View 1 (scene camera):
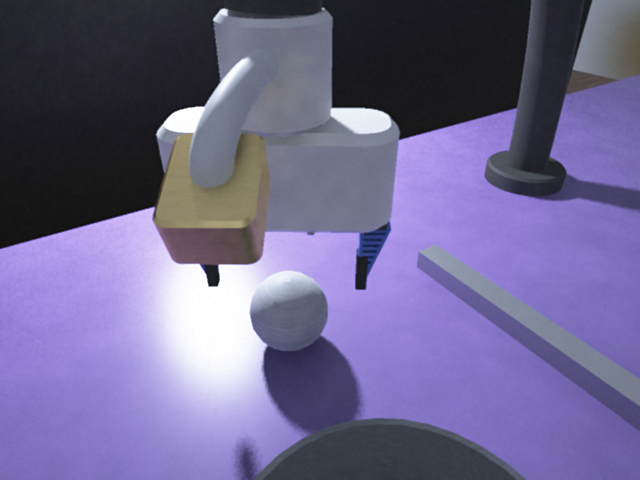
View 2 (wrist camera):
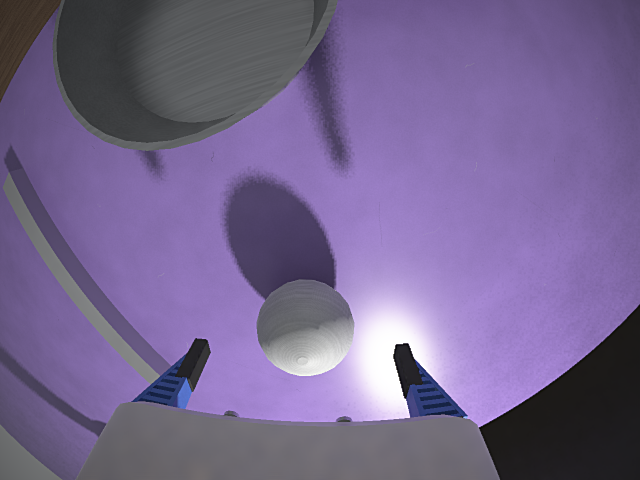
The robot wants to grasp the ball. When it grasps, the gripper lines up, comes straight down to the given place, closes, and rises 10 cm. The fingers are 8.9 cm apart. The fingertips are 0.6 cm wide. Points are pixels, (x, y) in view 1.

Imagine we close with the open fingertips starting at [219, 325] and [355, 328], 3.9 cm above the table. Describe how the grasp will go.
A finger catches its edge, and pushes it aside.
